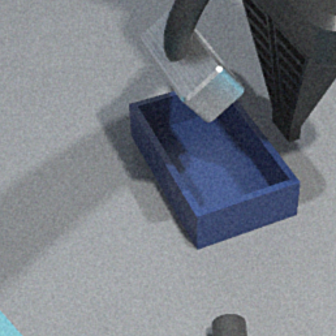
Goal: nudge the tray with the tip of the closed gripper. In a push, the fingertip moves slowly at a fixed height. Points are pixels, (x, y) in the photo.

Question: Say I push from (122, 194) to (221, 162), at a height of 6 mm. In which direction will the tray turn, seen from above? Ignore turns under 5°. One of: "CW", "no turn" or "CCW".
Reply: no turn
